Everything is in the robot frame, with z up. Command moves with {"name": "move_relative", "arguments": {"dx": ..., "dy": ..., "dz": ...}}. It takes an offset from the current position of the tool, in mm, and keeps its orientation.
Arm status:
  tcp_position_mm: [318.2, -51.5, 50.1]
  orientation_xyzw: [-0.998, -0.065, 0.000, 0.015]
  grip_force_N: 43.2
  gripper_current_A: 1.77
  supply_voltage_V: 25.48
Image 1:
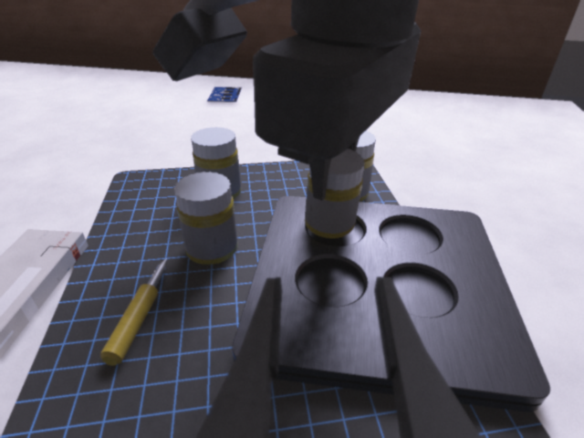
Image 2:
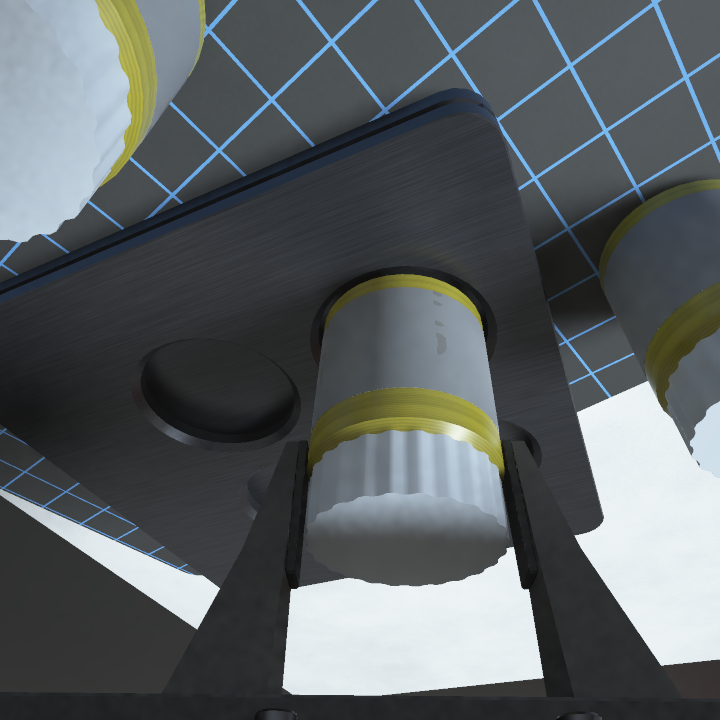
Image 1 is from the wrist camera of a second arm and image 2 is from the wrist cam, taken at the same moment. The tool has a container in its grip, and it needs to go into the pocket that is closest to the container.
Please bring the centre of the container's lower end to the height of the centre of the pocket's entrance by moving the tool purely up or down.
{"name": "move_relative", "arguments": {"dx": 0.0, "dy": 0.0, "dz": -1.1}}
